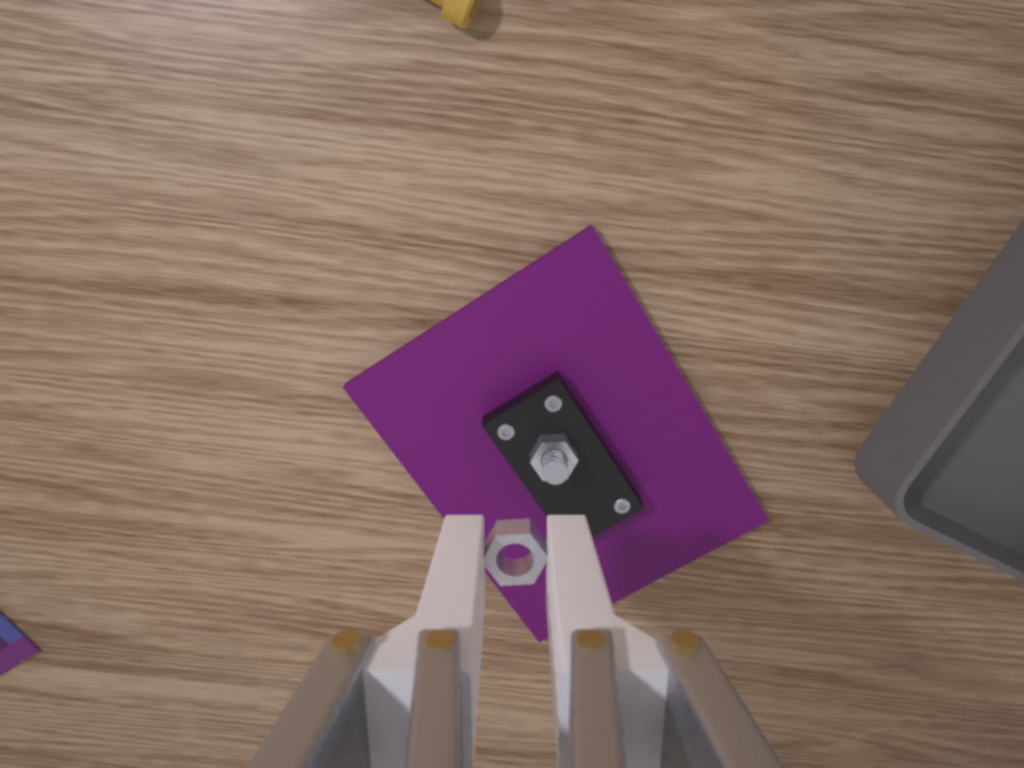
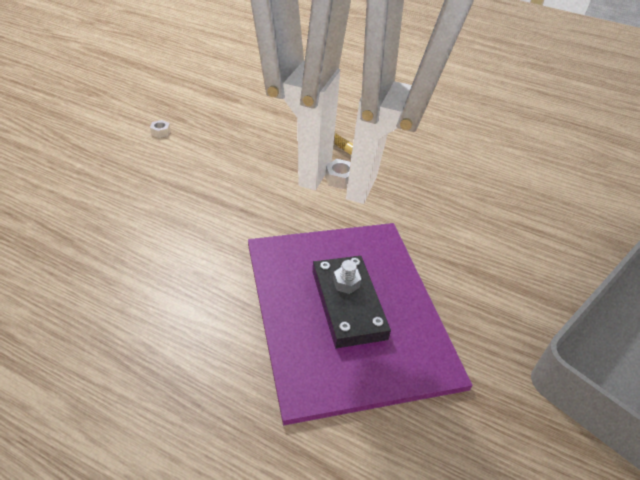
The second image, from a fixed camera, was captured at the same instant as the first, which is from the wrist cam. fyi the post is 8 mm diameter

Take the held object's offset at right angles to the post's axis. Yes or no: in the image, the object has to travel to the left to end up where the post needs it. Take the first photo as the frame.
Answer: No
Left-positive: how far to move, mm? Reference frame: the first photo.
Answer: -11.6 mm
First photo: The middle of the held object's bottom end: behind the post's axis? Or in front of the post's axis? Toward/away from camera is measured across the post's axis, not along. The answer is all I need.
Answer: in front
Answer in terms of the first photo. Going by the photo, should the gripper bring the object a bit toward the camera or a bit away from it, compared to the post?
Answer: A bit away from the camera, 6.7 mm.
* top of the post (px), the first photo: [555, 473]
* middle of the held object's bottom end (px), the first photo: [515, 543]
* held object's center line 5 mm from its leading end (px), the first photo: [515, 555]
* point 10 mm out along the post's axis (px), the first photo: [557, 489]
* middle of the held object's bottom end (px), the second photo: [339, 179]
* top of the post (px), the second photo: [349, 265]
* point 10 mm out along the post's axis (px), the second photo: [351, 251]
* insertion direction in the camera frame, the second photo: [-0.07, 0.71, 0.70]
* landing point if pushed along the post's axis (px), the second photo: [331, 251]
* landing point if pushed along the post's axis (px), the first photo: [515, 455]
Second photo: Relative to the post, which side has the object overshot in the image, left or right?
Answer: Left
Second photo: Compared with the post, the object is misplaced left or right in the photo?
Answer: Left
